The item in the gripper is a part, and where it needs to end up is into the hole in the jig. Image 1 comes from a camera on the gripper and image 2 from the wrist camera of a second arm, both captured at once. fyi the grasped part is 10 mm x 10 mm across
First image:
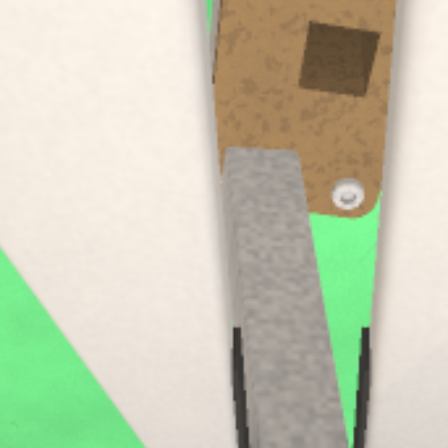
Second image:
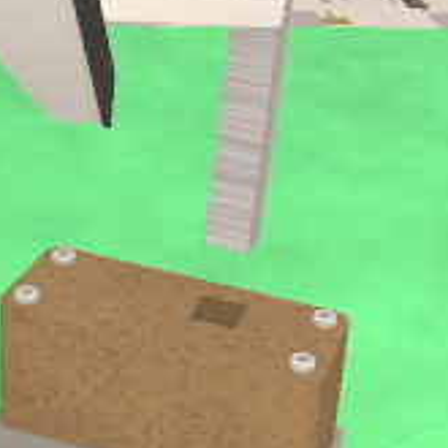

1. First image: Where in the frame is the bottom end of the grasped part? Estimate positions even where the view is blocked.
(258, 179)
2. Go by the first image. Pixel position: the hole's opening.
(338, 60)
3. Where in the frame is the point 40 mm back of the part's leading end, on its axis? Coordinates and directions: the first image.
(289, 402)
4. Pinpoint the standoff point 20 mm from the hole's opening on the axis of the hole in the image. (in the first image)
(341, 142)
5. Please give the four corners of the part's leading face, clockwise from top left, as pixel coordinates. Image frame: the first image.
(225, 146), (299, 150), (289, 209), (220, 206)
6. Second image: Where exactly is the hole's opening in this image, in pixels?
(219, 312)
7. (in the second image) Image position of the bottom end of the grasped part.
(231, 240)
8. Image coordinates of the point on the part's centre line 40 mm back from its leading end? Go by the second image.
(255, 57)
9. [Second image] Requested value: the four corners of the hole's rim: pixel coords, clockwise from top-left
(205, 295), (249, 305), (234, 329), (188, 318)
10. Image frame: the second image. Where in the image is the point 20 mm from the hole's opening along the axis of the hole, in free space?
(226, 233)
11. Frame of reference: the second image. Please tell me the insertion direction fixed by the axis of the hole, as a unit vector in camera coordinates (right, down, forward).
[-0.10, 0.92, 0.38]
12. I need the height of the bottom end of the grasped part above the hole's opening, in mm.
25 mm
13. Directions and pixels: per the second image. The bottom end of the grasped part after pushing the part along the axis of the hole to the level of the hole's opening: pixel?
(221, 341)
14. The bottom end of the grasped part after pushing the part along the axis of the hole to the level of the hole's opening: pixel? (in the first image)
(262, 76)
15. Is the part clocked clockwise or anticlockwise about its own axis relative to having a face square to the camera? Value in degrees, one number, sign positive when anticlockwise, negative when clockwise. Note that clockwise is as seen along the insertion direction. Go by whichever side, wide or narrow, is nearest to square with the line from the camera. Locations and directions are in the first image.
-13
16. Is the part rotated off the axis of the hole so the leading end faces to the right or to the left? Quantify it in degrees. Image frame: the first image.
Left, 6°
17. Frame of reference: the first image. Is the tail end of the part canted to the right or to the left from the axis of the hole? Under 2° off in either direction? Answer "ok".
Right
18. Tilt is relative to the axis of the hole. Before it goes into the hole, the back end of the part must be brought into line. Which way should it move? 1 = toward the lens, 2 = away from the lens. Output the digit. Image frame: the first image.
1
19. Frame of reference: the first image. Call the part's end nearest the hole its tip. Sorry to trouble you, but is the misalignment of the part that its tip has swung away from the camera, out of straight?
No
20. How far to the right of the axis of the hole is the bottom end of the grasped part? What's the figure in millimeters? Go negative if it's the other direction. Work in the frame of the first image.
-12
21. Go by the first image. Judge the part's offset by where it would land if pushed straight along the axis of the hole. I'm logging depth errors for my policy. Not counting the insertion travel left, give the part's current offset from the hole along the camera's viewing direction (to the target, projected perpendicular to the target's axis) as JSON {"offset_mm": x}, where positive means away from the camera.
{"offset_mm": 2}
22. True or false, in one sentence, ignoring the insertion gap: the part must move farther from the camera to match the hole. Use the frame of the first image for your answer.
False, it must not move farther from the camera.
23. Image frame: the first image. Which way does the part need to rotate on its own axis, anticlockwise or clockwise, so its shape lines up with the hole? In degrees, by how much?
Clockwise, 1°
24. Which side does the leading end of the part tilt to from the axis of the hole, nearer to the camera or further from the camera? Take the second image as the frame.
Nearer
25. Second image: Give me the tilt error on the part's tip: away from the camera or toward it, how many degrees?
Toward the camera, 6°
